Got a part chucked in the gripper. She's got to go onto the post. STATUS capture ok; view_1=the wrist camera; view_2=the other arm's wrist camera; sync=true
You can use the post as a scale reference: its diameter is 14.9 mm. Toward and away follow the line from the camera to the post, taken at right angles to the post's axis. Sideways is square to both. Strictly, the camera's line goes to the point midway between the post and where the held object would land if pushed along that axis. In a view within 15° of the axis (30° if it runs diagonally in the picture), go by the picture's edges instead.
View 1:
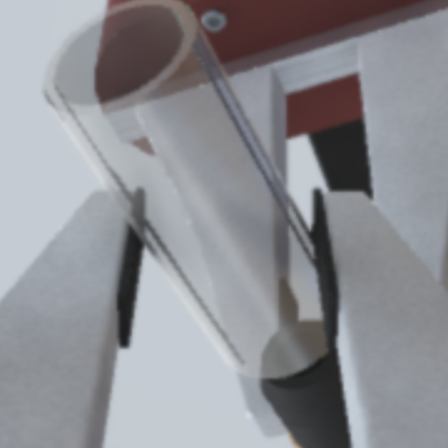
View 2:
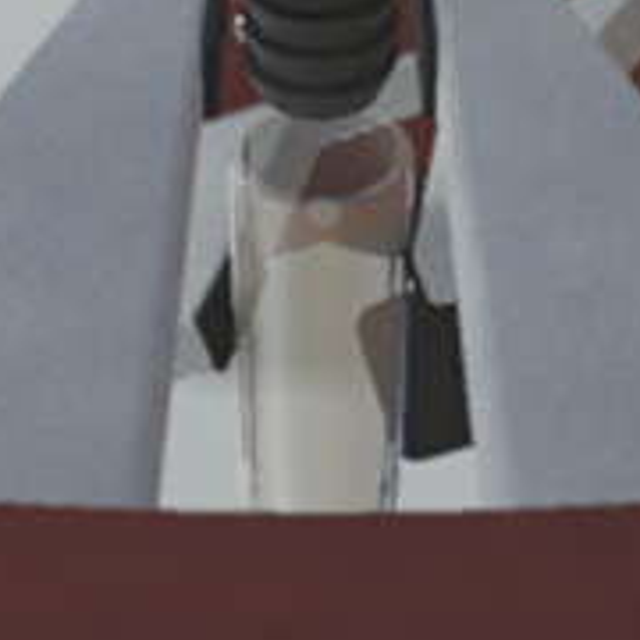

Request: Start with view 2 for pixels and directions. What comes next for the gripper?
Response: It's lined up and straight, so slide it straight on.

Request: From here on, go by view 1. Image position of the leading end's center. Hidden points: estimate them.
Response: (282, 322)

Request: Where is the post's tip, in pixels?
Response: (300, 353)

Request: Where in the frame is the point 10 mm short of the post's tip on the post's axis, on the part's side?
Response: (274, 311)

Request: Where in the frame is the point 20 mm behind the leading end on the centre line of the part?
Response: (223, 227)

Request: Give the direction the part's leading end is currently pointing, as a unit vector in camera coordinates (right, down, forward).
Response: [0.37, 0.72, 0.59]

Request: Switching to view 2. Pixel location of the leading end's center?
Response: (321, 149)

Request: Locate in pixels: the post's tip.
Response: (320, 85)

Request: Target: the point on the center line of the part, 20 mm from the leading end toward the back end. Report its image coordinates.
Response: (320, 301)

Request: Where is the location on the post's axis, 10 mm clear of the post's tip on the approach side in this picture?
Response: (320, 169)

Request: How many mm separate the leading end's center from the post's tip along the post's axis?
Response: 8 mm

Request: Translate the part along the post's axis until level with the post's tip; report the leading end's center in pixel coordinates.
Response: (321, 84)

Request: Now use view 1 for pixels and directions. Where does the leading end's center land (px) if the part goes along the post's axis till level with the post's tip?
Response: (301, 354)
